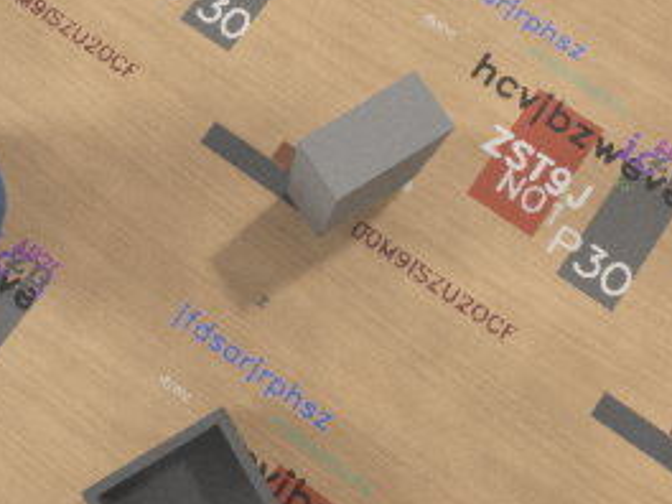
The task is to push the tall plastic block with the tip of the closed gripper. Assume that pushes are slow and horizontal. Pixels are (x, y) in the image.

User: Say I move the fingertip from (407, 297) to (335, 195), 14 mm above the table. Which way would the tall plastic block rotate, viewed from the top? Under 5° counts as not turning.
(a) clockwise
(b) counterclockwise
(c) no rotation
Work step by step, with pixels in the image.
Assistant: In the image, it goes mostly up.
The center of mass is at (361, 162). Projected to the push's height, it's at (354, 176).
The push's line passes left of the center of mass.
Pushing up, left of the center of mass, turns it clockwise.
Answer: a
